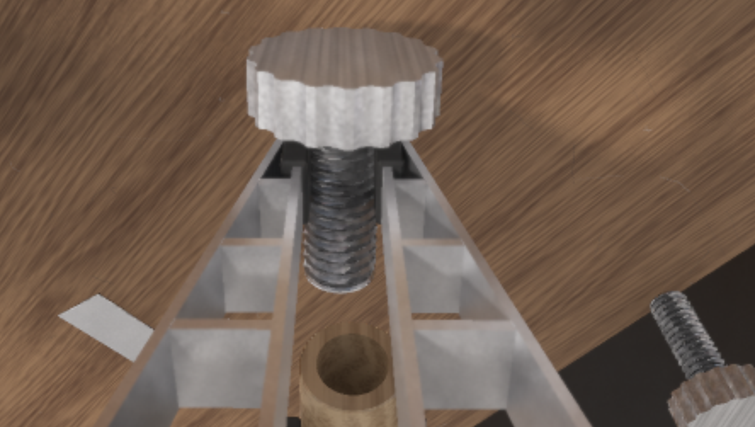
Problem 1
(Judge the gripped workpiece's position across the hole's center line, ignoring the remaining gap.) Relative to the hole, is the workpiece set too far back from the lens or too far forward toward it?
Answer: Too far back from the lens, 1.1 mm.
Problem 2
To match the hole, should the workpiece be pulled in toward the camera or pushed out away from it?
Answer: Pulled in
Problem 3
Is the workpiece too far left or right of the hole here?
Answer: left
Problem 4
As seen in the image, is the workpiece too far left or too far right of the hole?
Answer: Too far left
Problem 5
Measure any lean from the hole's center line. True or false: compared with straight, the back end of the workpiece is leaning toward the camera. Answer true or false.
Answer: false
